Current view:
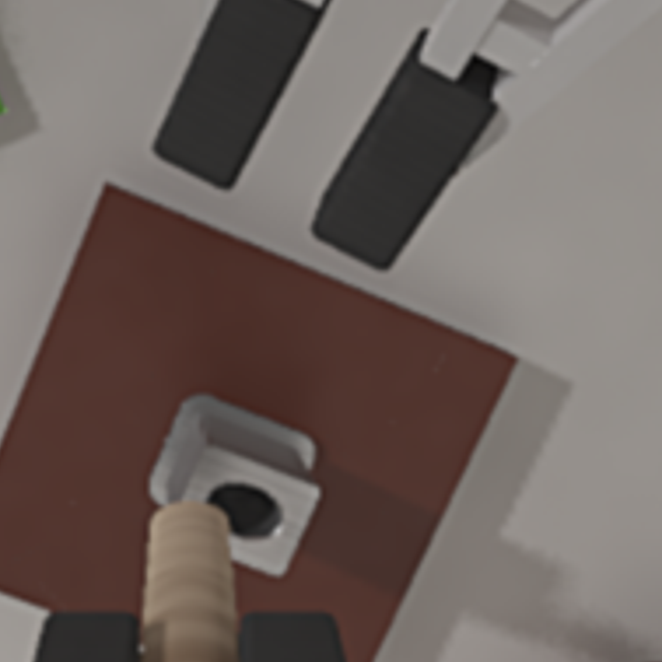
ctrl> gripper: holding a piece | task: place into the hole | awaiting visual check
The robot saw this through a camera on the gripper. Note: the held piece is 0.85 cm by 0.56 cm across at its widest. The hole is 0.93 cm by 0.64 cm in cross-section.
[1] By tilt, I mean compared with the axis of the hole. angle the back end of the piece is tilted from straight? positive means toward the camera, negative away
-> -2°
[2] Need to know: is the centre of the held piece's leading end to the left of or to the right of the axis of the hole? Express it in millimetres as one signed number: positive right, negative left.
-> -6.4
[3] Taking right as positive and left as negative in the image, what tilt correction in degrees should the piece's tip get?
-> -3°
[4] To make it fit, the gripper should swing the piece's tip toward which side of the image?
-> Left
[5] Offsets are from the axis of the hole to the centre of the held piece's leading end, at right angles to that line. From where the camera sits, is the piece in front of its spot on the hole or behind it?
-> in front
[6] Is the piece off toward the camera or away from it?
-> toward
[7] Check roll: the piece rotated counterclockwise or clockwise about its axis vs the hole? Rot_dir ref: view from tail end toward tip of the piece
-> Counterclockwise
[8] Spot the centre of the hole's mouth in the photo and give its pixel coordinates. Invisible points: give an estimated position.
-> [244, 511]
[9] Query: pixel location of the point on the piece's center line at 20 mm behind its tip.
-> [189, 598]
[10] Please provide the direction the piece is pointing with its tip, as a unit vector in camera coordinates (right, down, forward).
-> [0.00, -0.27, 0.96]
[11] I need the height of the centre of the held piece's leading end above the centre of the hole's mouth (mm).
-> 10.5
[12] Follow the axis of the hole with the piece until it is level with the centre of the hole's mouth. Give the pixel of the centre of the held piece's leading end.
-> [185, 497]
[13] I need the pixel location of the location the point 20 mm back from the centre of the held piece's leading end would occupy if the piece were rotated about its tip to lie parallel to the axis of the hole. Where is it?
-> [200, 589]
